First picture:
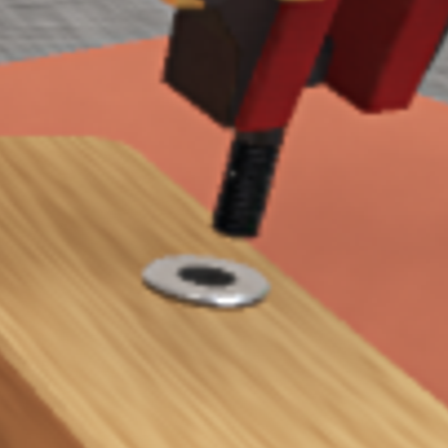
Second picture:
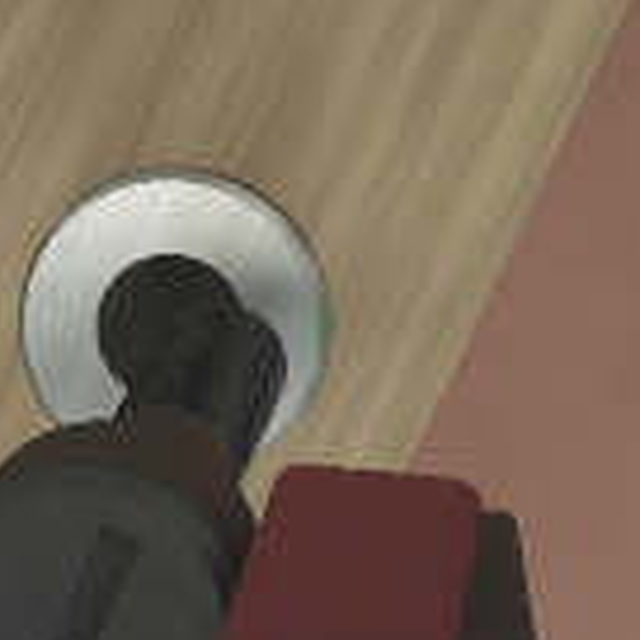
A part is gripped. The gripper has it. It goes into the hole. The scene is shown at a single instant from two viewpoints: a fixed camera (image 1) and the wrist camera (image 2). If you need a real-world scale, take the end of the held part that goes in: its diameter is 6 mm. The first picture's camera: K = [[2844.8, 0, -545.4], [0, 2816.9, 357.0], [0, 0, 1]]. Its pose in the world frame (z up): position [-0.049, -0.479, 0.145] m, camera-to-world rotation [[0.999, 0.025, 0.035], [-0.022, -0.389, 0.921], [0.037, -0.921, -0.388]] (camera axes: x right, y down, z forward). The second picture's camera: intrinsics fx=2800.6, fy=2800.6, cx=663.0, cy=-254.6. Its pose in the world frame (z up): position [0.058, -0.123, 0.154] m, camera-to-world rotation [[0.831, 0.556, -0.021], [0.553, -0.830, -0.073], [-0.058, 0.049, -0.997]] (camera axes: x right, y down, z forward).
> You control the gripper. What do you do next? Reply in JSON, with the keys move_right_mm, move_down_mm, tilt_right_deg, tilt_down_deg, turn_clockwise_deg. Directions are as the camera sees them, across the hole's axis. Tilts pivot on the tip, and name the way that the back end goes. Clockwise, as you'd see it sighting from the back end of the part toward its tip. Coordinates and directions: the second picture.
{"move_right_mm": -3.6, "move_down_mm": -0.1, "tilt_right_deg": -1, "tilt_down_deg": -6, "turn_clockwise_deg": 0}
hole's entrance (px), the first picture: [206, 276]
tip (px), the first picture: [234, 230]
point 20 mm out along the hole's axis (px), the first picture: [230, 116]
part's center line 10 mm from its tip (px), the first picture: [254, 153]
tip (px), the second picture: [223, 363]
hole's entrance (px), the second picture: [170, 329]
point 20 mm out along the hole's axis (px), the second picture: [51, 459]
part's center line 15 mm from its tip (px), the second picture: [147, 503]
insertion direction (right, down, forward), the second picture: [0.06, -0.05, 1.00]
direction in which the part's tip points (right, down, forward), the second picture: [0.04, -0.15, 0.99]
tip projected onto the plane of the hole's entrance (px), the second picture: [247, 333]
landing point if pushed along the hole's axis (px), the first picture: [228, 271]
